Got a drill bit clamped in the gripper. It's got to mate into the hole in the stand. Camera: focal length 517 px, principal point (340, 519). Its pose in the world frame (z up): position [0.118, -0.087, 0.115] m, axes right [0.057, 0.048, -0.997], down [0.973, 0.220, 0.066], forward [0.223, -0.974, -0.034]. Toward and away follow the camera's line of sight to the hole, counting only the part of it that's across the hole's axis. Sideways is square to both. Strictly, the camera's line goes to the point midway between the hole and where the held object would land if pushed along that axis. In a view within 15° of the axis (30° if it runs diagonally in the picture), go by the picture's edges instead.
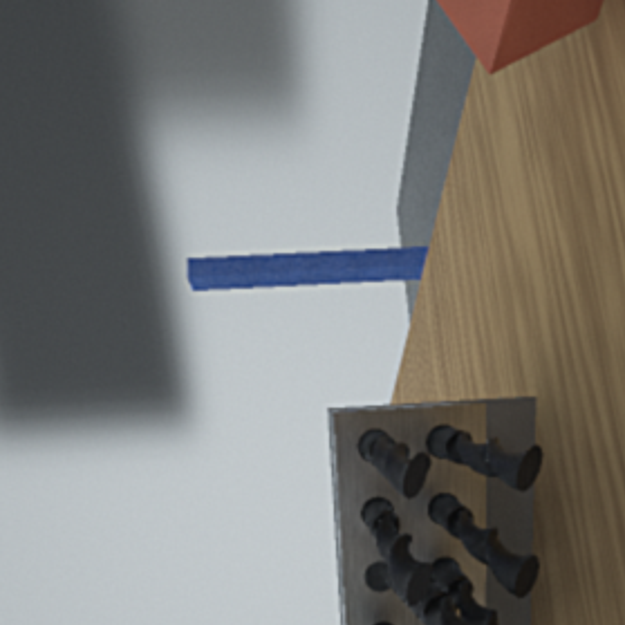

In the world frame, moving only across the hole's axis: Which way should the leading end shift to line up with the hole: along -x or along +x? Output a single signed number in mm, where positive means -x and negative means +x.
-6
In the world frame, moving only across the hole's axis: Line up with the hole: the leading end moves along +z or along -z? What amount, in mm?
6 mm +z
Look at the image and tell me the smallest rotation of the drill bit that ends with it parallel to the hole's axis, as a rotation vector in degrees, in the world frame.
[5, 0, -6]
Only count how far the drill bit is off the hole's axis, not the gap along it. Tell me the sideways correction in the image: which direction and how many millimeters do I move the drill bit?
Left, 8 mm
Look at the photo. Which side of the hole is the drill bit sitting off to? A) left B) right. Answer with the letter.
B
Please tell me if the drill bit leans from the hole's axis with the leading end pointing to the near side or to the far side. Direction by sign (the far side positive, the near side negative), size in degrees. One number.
4
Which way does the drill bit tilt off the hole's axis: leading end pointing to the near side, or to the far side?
far side
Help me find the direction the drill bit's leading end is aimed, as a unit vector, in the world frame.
[0.10, -0.99, 0.09]
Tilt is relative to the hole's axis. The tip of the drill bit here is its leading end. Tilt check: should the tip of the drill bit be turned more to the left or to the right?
right
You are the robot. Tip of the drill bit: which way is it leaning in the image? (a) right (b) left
b
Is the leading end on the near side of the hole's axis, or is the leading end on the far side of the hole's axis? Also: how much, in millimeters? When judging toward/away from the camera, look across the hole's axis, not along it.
3 mm to the near side
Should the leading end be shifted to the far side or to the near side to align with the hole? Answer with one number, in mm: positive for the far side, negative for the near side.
3
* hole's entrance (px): (380, 576)
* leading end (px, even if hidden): (397, 574)
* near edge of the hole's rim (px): (374, 562)
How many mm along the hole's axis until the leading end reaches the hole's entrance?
Unclear from this far: roughly 11 to 36 mm. A closer look would settle it.
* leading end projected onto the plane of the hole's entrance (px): (393, 564)
